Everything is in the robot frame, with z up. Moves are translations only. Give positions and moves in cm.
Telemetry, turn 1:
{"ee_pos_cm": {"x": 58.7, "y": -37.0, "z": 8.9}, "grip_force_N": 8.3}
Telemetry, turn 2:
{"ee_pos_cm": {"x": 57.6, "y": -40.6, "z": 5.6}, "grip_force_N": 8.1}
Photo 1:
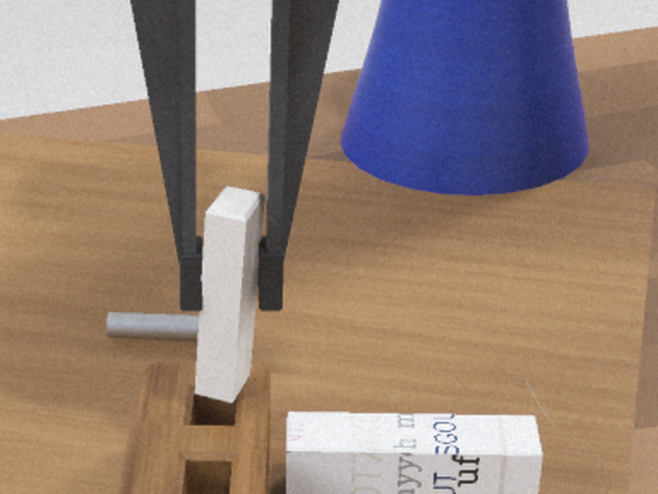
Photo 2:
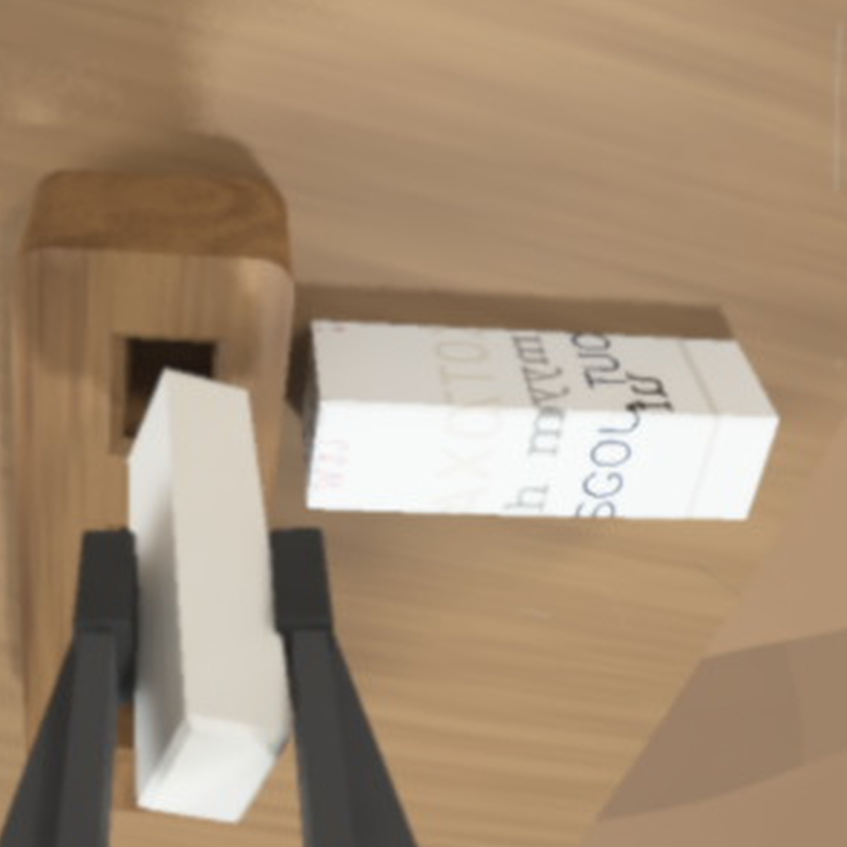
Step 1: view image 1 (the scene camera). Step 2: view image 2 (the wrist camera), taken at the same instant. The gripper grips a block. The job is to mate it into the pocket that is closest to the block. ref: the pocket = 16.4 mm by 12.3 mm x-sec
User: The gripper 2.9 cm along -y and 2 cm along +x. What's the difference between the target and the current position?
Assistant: {"x": 2.0, "y": -2.9, "z": 0.0}

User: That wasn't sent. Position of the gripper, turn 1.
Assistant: {"x": 58.7, "y": -37.0, "z": 8.9}

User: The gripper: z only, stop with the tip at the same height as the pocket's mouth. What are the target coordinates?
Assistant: {"x": 57.6, "y": -40.6, "z": 5.0}
